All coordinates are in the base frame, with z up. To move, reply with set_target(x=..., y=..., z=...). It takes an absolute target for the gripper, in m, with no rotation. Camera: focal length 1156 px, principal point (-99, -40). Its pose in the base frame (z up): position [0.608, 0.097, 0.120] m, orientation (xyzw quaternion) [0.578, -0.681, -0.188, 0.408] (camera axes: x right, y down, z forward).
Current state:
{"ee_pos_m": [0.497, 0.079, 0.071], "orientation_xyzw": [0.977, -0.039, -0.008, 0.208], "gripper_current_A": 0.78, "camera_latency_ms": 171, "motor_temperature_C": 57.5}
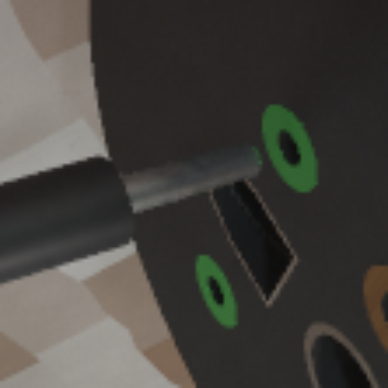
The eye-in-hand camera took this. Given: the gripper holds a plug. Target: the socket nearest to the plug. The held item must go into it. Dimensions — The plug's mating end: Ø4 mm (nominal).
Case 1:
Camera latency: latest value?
171 ms
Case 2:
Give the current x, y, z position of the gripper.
[0.497, 0.079, 0.071]
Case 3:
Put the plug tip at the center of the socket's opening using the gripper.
set_target(x=0.499, y=0.076, z=0.072)
